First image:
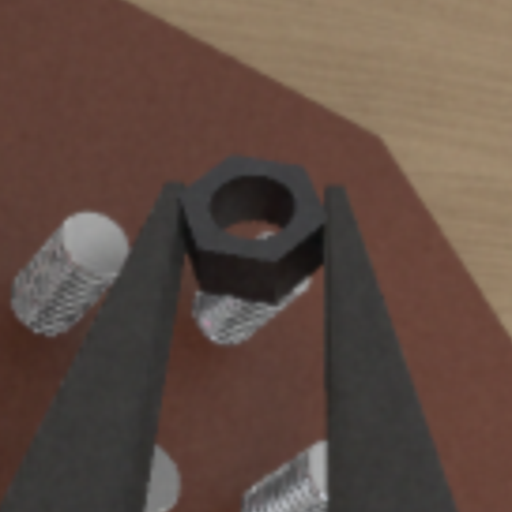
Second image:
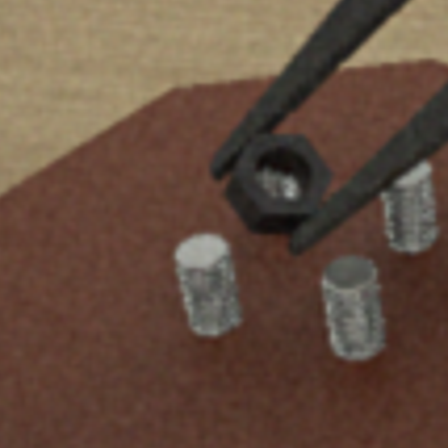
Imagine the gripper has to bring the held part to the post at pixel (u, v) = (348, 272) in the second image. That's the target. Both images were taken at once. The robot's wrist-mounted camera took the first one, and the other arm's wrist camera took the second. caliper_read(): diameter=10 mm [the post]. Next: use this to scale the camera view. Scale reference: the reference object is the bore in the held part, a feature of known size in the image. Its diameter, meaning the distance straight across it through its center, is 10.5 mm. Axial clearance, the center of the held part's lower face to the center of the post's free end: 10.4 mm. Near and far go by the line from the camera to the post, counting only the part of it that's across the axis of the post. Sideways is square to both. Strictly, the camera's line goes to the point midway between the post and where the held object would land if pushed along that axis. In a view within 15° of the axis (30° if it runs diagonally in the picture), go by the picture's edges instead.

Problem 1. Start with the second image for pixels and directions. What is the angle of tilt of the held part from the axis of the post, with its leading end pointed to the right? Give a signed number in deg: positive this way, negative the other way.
-19
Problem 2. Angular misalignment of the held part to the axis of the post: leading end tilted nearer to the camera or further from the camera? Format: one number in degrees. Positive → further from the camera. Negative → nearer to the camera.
27
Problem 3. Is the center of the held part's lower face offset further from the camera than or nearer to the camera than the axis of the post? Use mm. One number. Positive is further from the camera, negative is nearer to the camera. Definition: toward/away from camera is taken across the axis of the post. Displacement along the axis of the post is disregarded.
12
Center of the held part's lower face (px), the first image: (253, 252)
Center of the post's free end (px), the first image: (97, 243)
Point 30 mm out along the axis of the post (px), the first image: (220, 110)
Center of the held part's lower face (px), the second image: (272, 196)
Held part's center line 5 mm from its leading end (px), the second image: (279, 182)
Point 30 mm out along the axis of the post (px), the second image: (329, 133)
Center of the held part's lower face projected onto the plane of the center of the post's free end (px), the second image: (279, 241)
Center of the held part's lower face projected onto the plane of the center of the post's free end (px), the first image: (210, 291)
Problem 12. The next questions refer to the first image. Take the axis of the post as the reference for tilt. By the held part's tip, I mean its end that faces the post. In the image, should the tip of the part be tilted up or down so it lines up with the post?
up
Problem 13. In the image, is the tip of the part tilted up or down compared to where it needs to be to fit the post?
down
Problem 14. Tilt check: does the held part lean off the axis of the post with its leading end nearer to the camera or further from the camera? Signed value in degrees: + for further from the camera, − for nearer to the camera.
14
